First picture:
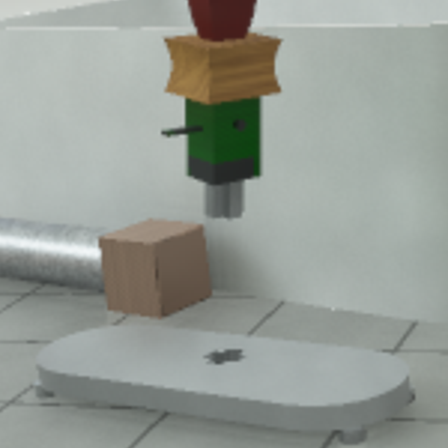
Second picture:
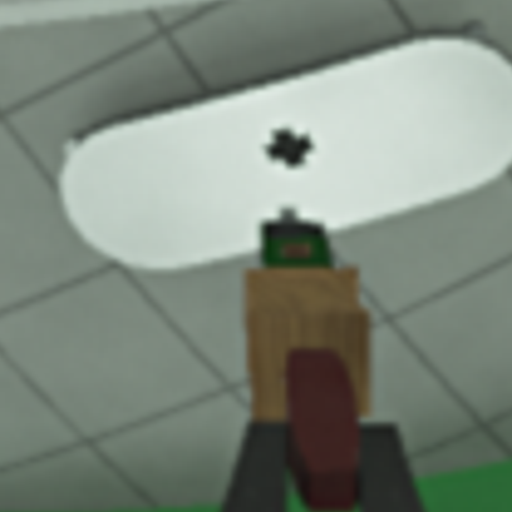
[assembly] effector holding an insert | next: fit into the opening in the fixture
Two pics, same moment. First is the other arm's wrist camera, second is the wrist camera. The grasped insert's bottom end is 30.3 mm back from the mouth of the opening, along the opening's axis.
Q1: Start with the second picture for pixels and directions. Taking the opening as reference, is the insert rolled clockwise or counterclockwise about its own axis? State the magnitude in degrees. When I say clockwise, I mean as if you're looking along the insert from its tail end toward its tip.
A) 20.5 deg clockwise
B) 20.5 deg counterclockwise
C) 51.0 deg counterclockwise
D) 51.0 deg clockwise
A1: A
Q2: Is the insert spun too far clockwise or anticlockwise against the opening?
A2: clockwise
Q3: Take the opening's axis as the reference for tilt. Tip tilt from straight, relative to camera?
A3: 2.8° away from the camera.
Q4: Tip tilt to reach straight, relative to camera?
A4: 2.8° toward the camera.
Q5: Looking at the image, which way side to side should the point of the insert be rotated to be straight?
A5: Right
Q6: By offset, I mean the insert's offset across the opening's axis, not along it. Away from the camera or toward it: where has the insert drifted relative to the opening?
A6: Toward it
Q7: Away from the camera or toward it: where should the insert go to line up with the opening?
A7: Away from it
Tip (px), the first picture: [224, 214]
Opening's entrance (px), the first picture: [225, 356]
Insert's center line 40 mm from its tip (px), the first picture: [222, 18]
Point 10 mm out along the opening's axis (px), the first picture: [220, 311]
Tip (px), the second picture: [287, 226]
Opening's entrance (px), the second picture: [289, 148]
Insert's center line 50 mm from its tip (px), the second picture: [323, 440]
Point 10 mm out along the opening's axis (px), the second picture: [287, 177]
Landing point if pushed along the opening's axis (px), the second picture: [292, 132]
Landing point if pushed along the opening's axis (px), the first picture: [239, 352]
